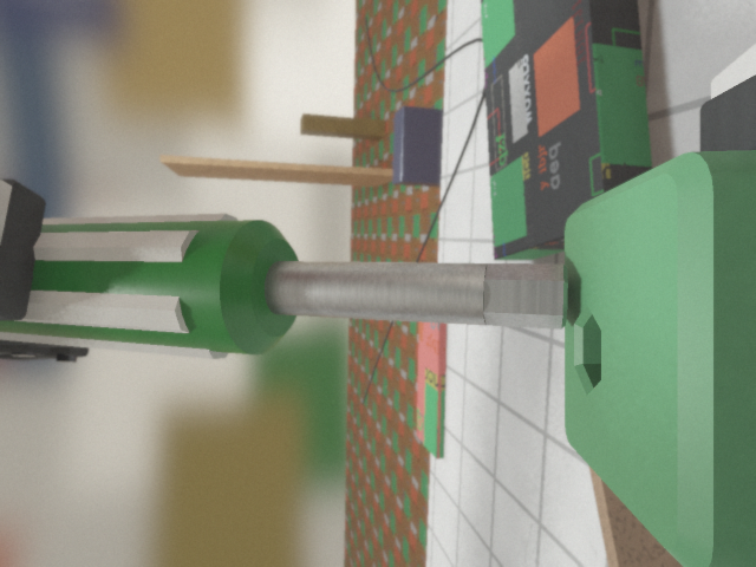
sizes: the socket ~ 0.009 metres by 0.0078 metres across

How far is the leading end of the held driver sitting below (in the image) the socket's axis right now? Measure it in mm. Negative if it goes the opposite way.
-6.5
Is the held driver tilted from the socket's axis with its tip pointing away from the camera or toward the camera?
toward
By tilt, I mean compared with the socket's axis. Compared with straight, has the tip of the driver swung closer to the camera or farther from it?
closer
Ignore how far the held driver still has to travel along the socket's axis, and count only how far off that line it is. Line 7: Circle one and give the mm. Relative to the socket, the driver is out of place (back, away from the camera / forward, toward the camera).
Back, away from the camera, 4.3 mm
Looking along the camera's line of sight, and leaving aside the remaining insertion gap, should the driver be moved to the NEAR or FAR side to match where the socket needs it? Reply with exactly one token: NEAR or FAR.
NEAR
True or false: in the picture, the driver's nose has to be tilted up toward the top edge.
True
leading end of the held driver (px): (566, 296)
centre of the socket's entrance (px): (586, 349)
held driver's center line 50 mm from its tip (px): (236, 286)
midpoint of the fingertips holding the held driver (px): (84, 278)
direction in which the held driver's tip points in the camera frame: [0.94, 0.02, -0.33]
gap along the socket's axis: 0.9 mm
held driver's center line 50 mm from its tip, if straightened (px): (192, 295)
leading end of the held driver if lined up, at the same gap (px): (578, 349)
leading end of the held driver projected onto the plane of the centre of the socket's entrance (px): (574, 296)
